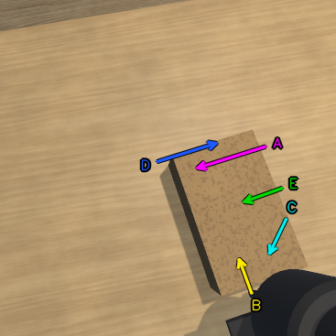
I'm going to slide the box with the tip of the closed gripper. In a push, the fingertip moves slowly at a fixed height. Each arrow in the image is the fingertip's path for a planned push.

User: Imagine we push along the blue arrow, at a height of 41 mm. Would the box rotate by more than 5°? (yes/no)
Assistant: yes

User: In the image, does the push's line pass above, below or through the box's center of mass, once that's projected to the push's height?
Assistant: Above it

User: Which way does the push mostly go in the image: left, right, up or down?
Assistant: right

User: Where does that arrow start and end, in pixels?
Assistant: From [157, 161] to [216, 143]
